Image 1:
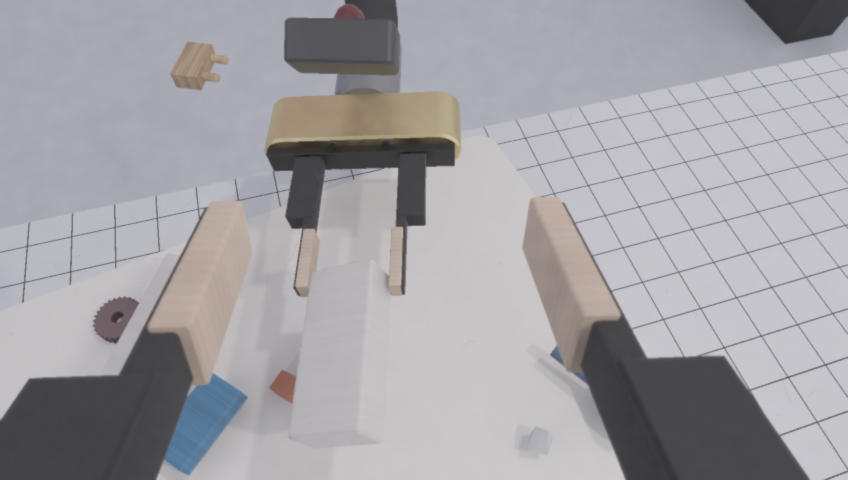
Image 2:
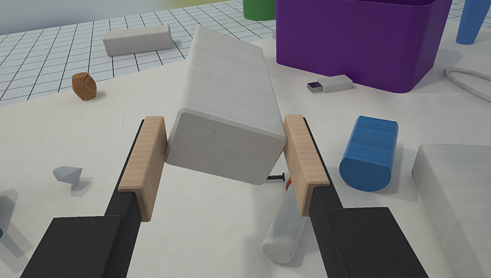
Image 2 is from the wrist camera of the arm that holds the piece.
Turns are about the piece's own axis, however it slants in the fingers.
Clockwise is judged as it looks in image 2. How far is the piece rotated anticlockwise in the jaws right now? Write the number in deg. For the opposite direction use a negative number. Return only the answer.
-20

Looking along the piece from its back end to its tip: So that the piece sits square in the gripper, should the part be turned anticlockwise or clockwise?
anticlockwise

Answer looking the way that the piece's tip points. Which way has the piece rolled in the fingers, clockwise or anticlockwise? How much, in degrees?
20° clockwise
